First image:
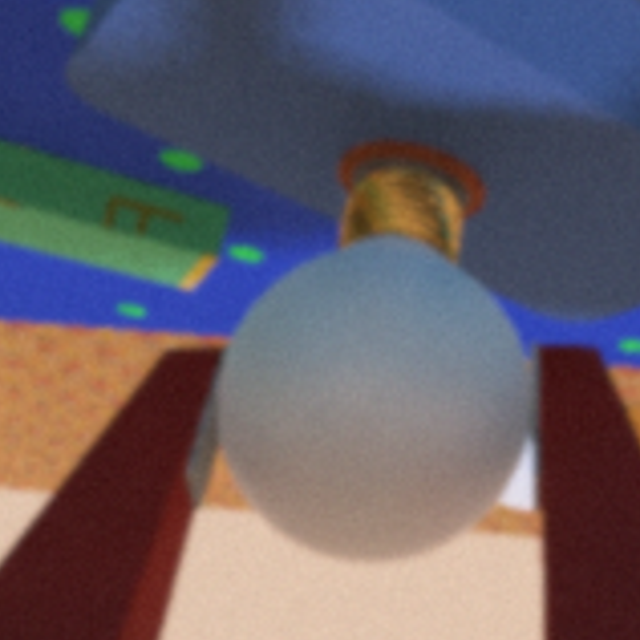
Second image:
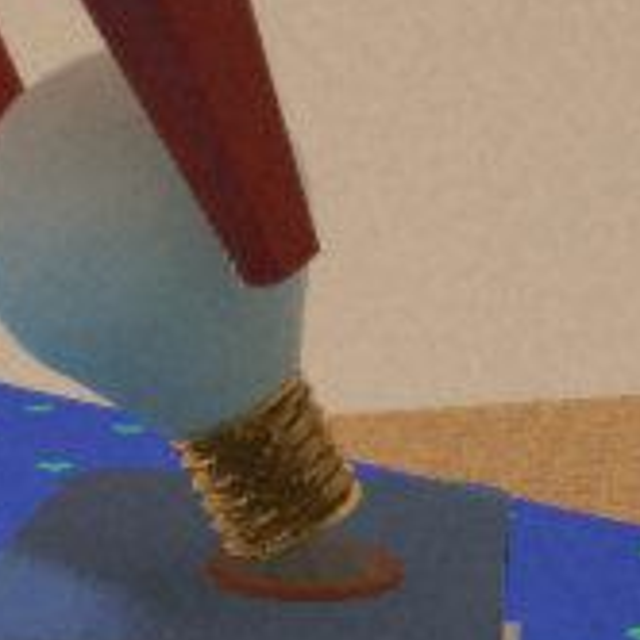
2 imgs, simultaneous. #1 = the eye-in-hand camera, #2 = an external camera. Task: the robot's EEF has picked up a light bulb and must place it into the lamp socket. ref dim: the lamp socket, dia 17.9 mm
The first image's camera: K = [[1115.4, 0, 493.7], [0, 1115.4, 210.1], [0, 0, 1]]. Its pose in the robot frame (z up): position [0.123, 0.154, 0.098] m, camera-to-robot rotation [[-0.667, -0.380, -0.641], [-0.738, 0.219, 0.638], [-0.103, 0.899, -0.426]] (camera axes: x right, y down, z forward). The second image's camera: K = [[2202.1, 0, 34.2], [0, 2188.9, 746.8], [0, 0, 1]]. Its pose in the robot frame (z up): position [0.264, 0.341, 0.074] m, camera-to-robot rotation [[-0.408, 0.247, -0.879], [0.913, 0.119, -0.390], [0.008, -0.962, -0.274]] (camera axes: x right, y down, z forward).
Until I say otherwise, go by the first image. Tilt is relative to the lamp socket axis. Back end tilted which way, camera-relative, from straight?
Toward the camera.

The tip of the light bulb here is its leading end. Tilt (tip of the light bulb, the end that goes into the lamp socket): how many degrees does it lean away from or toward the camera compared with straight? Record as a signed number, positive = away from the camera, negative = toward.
28°

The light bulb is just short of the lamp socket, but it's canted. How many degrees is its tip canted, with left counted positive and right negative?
+3°

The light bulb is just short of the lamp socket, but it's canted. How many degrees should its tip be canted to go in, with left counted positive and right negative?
-3°

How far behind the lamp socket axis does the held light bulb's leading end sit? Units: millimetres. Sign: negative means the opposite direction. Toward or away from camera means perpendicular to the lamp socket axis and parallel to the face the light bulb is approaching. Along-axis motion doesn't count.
-1

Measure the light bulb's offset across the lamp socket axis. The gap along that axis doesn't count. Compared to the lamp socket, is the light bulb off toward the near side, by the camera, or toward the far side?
Toward the near side, 1 mm.
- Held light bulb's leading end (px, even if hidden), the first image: (403, 213)
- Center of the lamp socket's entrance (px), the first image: (410, 189)
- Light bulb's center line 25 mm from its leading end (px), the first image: (387, 325)
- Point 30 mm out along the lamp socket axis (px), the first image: (366, 378)
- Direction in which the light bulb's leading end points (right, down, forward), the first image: [0.02, -0.57, 0.82]
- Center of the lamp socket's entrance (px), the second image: (304, 562)
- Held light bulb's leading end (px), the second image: (296, 523)
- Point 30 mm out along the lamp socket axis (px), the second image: (313, 298)
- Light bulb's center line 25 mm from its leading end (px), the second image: (197, 332)
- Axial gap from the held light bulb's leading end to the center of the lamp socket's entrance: 5 mm
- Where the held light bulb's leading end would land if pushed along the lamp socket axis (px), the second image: (295, 563)
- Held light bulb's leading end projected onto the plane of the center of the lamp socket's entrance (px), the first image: (409, 185)
